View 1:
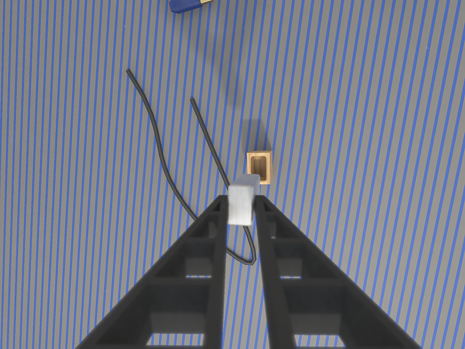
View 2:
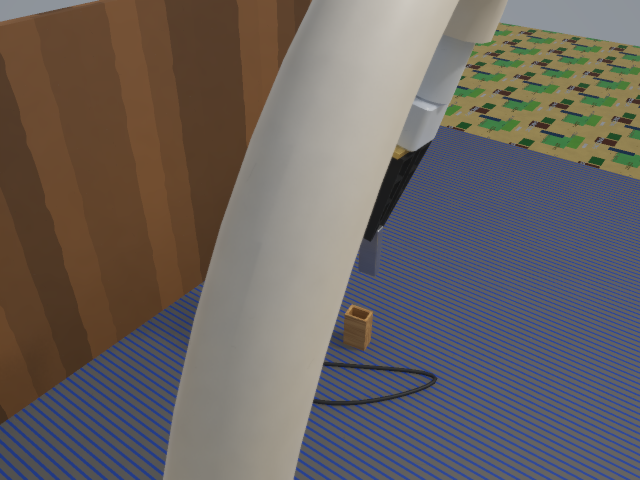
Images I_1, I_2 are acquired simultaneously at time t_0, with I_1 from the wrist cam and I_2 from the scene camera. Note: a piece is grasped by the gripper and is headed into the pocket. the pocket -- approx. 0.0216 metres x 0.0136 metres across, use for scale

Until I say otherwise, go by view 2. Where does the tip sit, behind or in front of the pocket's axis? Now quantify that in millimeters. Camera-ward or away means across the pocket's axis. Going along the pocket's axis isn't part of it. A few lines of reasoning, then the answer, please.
Tip at (368, 271), pocket at (358, 312)
Gap along the axis ≈ 64.2 mm
Pushed straight in, it lands at (365, 314)
Its miss has a component of 1.6 px toward the viewer
Scale that way ≈ 0.58 px/mm
Offset = 1.6 / 0.58 = 2.8 mm
Final answer: in front, 2.8 mm
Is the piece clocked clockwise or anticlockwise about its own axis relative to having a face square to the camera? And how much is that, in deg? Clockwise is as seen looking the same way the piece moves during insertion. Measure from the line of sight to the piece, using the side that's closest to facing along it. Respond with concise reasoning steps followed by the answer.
Across its tip, its midline runs from (360, 268) to (376, 274)
Square to the camera, that would run from (359, 270) to (377, 272)
So it's rolled about 24° clockwise
Final answer: clockwise, 24°
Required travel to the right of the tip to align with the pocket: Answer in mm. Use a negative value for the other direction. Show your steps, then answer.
Tip at (368, 271), pocket at (358, 312)
Gap along the axis ≈ 64.2 mm
Pushed straight in, it lands at (365, 314)
Its miss has a component of 6.7 px to the right
Scale that way ≈ 0.86 px/mm
Offset = 6.7 / 0.86 = 7.8 mm
Final answer: -7.8
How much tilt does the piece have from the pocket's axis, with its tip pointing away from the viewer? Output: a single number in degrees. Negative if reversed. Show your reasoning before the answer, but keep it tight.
If it were straight, the piece would be seen about 52° from end-on
It's seen about 54° from end-on
Its rear end leans 54 - 52 = 2° away from the viewer, so its tip points toward the viewer
Final answer: -2
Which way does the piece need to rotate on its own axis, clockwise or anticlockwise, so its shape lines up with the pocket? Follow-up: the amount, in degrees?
anticlockwise, 3°
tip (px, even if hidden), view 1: (250, 189)
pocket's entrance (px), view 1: (258, 168)
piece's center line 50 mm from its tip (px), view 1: (242, 202)
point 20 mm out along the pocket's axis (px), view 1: (256, 170)
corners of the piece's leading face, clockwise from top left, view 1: (242, 174), (259, 175), (258, 203), (241, 202)
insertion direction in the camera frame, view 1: [0.17, -0.11, 0.98]
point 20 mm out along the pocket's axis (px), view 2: (359, 299)
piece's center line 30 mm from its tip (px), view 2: (370, 248)
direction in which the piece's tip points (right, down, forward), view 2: [-0.02, 0.84, 0.55]
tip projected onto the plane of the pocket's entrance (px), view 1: (258, 178)
